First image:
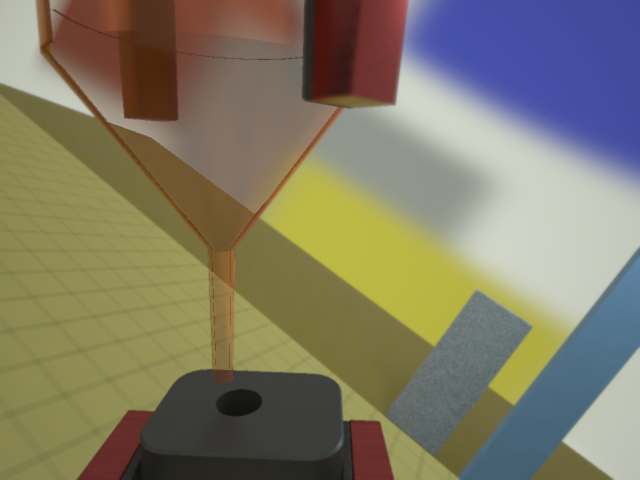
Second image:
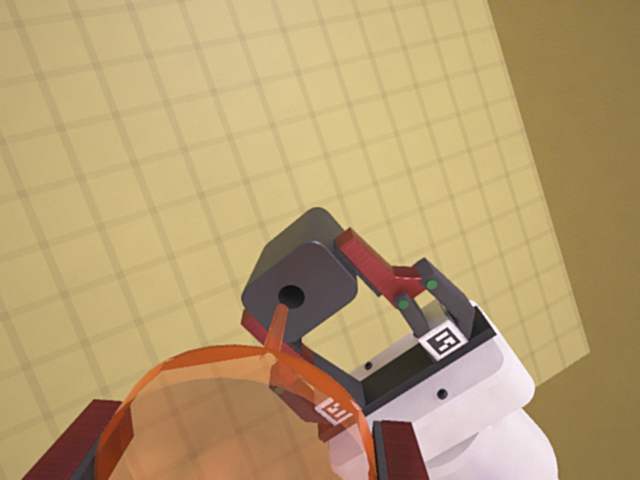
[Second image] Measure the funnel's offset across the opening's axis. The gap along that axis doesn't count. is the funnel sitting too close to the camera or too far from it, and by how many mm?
too far from the camera, 3 mm
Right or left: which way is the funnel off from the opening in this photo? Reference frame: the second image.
It's off to the left.
